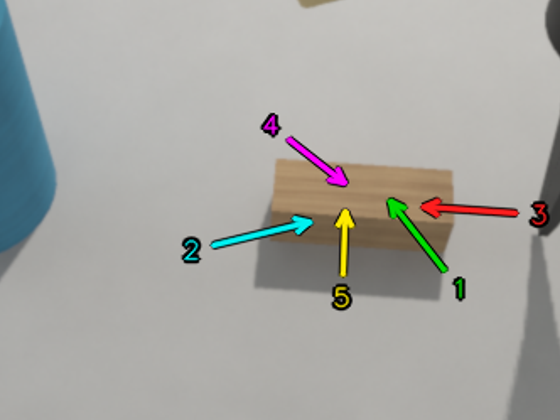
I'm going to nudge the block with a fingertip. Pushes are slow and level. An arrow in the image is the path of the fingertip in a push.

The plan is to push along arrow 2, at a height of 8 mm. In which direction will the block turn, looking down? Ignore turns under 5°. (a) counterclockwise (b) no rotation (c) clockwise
b
